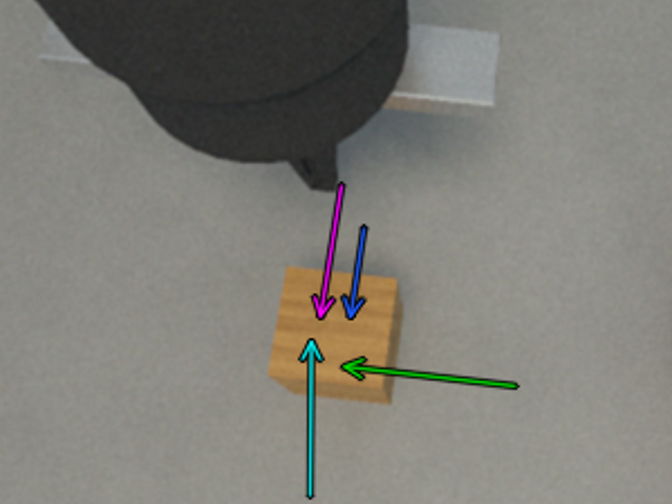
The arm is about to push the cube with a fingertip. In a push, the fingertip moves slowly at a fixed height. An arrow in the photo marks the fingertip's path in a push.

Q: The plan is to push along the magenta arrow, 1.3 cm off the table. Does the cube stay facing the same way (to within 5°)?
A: No

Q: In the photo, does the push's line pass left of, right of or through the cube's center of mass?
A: Left of it

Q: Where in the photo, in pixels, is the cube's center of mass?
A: (342, 340)
